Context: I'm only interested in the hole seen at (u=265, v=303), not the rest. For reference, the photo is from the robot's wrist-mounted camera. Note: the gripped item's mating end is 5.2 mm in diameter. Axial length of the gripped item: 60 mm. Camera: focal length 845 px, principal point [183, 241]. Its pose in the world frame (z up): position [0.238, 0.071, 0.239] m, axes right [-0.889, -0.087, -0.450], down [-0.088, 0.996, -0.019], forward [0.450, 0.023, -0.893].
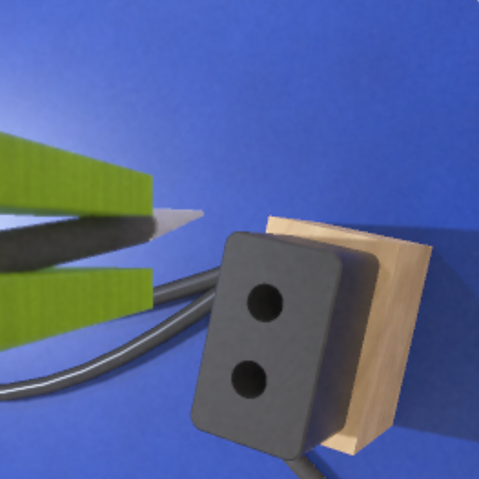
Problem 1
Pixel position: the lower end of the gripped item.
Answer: [200, 213]

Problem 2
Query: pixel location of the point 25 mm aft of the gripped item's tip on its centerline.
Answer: [133, 227]

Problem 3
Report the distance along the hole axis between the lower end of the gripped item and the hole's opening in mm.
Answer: 24.4 mm

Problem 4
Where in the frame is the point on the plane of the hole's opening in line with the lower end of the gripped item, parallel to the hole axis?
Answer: [254, 219]

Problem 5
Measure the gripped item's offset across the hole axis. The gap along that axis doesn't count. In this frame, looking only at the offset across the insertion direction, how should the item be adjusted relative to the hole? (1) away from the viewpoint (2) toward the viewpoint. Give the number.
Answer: 2

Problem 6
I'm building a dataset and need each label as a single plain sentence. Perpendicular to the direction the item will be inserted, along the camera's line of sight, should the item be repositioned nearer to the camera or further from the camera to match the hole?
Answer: It should be repositioned nearer to the camera.

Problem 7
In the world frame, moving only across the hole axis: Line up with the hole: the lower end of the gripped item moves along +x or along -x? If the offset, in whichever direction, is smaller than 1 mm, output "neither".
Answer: -x

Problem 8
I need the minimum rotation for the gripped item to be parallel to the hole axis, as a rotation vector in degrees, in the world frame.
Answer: [7, 3, 0]

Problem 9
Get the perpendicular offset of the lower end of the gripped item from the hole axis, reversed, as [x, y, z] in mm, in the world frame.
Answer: [-3.7, 16.0, 0.0]

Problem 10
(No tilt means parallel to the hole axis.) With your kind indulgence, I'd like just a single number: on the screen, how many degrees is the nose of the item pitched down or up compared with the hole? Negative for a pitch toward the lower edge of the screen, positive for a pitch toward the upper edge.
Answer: +7°

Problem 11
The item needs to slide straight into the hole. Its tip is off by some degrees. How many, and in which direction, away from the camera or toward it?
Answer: 3 degrees, away from the camera.

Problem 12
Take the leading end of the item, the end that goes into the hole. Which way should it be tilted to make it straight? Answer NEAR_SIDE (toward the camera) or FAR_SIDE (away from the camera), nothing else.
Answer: NEAR_SIDE

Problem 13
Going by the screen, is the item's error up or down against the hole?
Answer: The error is up on the screen.
